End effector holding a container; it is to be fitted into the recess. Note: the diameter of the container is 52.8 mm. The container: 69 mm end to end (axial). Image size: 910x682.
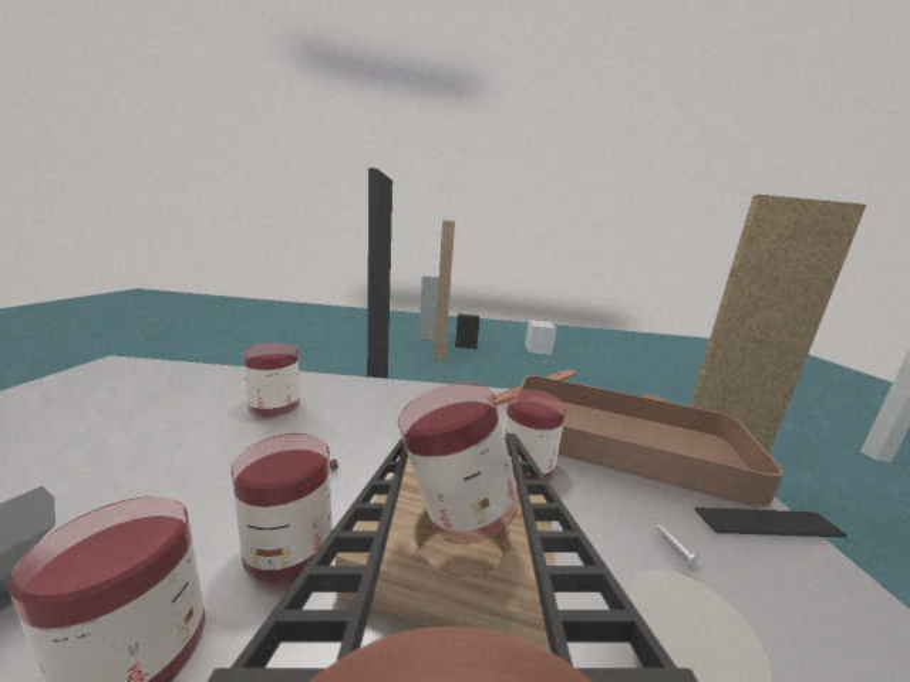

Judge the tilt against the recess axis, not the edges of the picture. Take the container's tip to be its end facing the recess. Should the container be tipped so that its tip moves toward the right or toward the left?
Its tip should move toward the left.
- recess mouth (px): x=462, y=530
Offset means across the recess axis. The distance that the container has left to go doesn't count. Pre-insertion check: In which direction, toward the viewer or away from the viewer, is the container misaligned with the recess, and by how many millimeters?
Toward the viewer, 6.7 mm
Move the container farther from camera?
Yes
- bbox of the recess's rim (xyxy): [415, 496, 508, 573]
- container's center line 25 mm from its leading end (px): x=464, y=472
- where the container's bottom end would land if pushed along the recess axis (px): x=471, y=541
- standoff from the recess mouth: 24.9 mm
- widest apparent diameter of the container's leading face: 84 px
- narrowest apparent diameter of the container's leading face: 61 px
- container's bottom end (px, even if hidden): x=475, y=507
